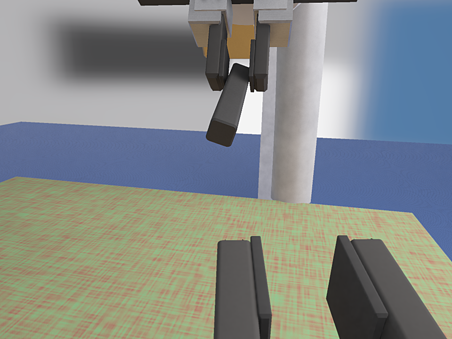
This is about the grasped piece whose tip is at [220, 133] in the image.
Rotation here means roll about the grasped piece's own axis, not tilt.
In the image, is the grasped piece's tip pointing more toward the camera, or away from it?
toward
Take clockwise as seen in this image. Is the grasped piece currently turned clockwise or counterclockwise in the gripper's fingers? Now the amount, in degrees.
clockwise, 19 degrees
